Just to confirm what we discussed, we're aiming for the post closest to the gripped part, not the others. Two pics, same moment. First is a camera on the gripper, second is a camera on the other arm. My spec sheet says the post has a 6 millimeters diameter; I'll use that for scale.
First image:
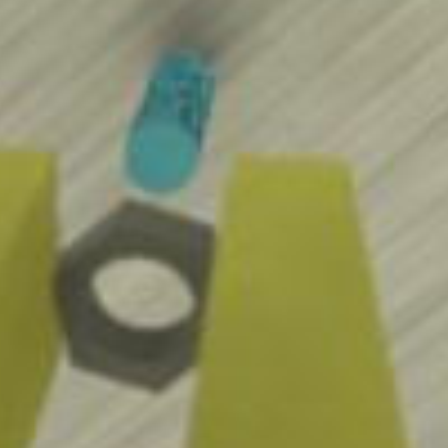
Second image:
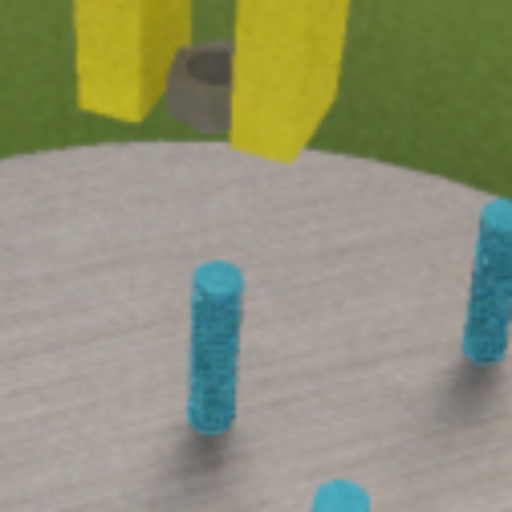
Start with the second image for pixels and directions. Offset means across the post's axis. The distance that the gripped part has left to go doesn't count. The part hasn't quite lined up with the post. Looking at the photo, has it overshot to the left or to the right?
It has overshot to the left.
